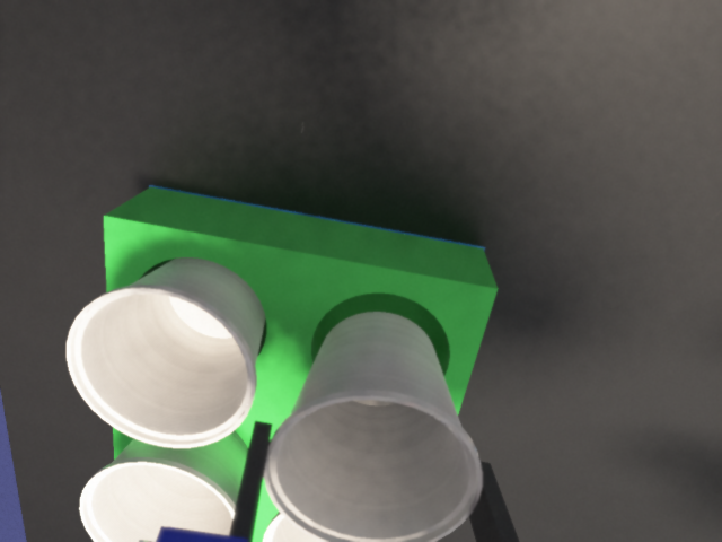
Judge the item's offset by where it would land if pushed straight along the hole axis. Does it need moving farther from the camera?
No.
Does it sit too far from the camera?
Yes.
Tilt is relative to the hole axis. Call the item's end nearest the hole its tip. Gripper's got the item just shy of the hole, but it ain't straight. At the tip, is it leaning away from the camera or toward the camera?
Toward
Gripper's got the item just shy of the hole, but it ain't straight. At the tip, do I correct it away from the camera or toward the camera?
Away
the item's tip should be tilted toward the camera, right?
no
